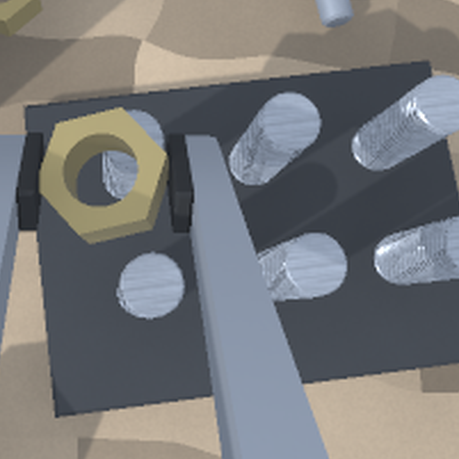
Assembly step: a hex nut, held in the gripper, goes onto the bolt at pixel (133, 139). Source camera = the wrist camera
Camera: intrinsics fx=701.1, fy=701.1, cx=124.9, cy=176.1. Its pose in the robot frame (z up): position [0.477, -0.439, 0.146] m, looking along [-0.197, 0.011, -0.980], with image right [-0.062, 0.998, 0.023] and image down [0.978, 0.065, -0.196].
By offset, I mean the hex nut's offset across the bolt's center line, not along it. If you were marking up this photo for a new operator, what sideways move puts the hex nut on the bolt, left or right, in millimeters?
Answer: Right, 3.6 mm
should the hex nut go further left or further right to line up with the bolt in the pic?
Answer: further right
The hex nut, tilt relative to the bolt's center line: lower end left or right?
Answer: right
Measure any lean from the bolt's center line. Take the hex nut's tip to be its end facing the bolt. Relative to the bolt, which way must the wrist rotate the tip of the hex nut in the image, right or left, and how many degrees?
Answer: Left, 9 degrees
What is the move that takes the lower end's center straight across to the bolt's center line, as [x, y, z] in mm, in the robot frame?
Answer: [-8.8, 3.1, 0.0]
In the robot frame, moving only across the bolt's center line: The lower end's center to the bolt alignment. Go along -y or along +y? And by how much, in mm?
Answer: +y, 3.1 mm
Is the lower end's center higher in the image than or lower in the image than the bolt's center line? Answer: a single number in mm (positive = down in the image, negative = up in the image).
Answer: +8.6
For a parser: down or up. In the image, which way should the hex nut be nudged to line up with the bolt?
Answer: up
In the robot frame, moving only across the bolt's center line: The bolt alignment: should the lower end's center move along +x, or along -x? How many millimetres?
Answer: -x, 8.8 mm
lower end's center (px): (110, 184)
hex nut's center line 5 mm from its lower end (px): (104, 176)
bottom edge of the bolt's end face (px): (133, 168)
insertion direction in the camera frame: [-0.02, 0.20, 0.98]
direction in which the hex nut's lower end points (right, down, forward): [0.14, 0.24, 0.96]
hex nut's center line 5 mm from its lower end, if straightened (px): (110, 177)
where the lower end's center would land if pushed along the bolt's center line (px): (110, 192)
